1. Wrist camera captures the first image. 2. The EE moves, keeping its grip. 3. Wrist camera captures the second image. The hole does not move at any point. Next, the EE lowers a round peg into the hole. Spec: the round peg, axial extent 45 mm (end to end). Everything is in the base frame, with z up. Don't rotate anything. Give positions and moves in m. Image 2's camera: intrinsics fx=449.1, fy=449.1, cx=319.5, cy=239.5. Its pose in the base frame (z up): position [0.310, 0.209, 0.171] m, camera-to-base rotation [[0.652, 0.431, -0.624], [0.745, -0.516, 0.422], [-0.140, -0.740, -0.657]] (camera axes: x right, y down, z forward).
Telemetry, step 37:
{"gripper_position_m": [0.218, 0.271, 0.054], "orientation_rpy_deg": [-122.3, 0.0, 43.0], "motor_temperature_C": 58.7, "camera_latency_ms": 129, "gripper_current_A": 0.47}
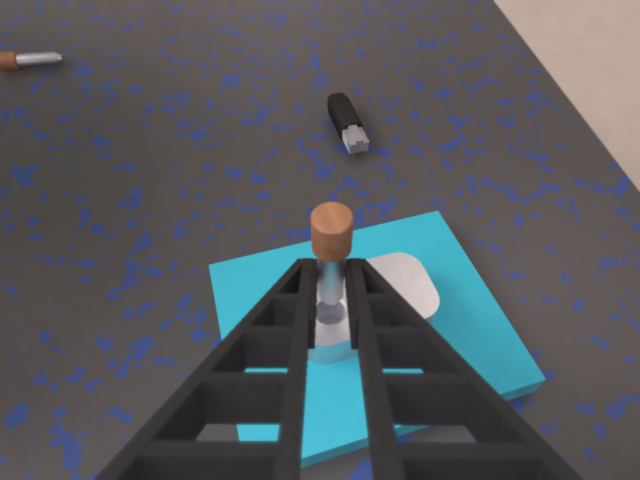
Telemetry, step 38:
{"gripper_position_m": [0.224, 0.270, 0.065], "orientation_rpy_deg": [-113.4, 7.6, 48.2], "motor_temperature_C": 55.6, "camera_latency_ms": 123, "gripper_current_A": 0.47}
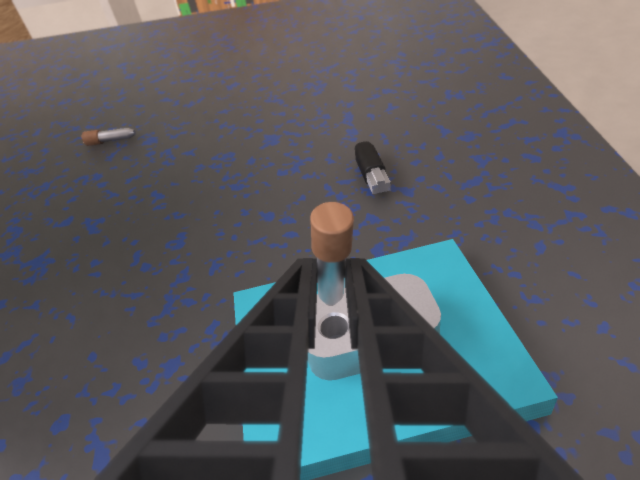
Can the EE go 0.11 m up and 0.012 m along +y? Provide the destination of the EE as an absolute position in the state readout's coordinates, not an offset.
[0.224, 0.282, 0.175]

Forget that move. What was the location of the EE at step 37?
[0.218, 0.271, 0.054]
